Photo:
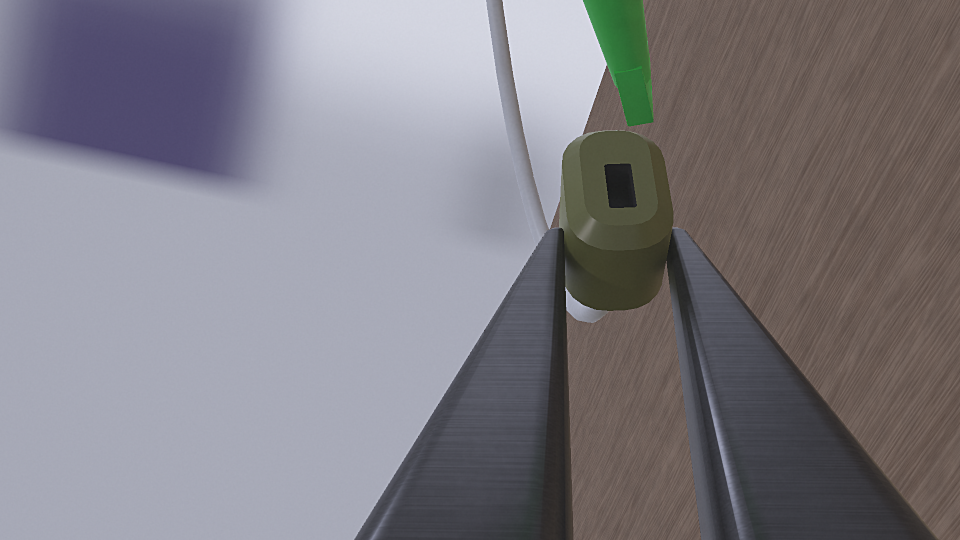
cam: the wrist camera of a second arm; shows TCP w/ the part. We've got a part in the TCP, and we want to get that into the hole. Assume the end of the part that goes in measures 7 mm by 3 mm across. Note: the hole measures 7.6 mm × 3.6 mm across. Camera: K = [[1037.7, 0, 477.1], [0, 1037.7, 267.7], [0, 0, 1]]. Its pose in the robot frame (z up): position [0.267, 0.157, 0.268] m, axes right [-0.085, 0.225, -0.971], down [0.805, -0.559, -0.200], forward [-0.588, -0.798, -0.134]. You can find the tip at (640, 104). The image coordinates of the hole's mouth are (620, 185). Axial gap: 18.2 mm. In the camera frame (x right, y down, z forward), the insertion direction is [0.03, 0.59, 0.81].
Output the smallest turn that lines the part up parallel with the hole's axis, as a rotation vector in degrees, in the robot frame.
[-15, 1, -3]

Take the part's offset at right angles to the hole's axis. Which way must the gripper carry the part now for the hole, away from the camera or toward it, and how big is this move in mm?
Away from the camera, 4 mm.

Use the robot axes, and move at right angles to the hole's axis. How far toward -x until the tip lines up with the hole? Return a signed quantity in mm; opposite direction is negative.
4

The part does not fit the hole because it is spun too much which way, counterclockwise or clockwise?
clockwise

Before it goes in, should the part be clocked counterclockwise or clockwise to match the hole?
counterclockwise

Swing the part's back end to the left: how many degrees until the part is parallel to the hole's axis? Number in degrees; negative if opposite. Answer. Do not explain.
-15.6

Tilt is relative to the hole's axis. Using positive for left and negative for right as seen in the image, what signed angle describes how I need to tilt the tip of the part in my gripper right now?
15.6°

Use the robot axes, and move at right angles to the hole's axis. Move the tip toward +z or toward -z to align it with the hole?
+z

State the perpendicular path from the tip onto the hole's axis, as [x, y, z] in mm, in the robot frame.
[-3.6, -0.2, 0.9]

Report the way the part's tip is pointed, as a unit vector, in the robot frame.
[0.06, -0.86, -0.51]

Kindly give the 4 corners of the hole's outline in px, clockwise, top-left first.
(603, 164), (630, 163), (637, 207), (609, 208)

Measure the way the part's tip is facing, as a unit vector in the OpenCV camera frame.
[0.29, 0.63, 0.72]

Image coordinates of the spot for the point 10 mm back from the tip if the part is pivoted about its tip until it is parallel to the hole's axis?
(648, 37)

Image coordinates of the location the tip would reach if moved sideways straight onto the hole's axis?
(632, 82)

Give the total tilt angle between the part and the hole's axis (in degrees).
15.7°
